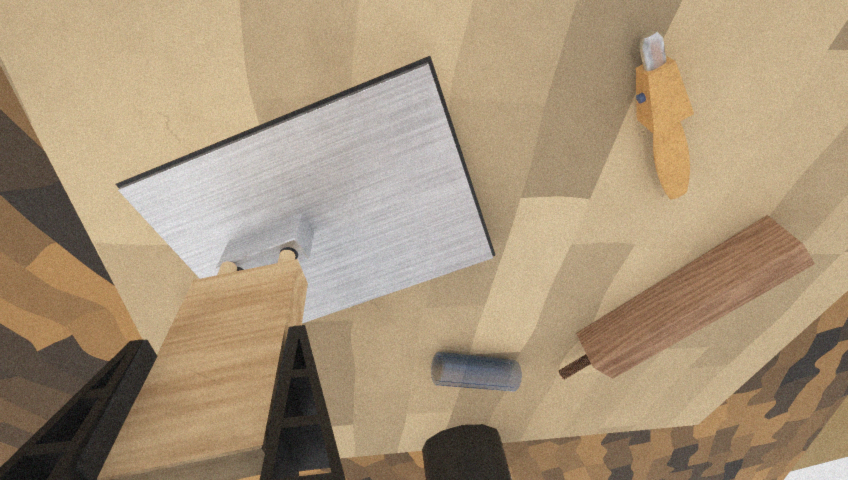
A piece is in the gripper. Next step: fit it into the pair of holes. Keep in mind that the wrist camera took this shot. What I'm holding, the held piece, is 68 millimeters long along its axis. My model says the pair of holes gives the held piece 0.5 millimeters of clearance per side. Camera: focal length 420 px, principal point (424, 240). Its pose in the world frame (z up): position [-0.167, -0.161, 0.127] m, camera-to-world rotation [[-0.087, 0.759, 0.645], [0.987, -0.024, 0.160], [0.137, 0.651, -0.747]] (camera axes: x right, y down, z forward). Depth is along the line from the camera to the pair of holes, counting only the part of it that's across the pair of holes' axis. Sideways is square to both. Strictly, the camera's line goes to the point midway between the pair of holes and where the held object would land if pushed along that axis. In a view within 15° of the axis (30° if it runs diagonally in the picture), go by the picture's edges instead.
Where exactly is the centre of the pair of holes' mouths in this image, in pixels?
(262, 264)
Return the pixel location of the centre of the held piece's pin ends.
(258, 260)
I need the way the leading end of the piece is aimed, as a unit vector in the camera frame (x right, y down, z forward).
[-0.13, -0.57, 0.81]
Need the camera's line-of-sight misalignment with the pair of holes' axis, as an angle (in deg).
40
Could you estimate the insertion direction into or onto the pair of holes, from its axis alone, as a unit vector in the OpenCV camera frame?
[-0.10, -0.58, 0.81]
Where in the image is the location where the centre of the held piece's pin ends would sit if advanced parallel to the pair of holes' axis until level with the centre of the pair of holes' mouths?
(258, 259)
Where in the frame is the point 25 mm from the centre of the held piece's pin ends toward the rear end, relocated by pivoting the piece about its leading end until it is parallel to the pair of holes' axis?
(239, 315)
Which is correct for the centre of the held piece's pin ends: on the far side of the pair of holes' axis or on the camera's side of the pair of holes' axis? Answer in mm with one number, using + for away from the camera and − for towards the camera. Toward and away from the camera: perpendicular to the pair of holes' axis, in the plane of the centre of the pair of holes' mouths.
-1.3
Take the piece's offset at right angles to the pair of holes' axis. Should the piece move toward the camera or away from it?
away
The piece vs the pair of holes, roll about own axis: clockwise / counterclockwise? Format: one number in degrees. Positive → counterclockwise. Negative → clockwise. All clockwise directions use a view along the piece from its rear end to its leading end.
-11
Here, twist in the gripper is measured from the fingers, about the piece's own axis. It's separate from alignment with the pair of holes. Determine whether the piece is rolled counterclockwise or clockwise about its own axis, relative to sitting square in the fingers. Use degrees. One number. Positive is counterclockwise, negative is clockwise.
8
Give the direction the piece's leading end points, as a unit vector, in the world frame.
[0.10, 0.02, -1.00]
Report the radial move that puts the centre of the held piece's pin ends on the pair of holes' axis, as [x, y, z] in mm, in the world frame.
[1.8, 0.9, 0.2]
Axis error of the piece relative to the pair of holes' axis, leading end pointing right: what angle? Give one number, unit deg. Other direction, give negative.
-1
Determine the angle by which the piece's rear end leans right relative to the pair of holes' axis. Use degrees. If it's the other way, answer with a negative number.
1
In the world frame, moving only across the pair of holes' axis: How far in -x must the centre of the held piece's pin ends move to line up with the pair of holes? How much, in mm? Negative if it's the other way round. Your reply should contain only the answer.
-1.8
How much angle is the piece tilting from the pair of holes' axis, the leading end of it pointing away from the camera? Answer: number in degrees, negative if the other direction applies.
1
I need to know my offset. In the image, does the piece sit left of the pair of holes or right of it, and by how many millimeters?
Left of it, 1.5 mm
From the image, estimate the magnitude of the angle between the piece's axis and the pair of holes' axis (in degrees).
1
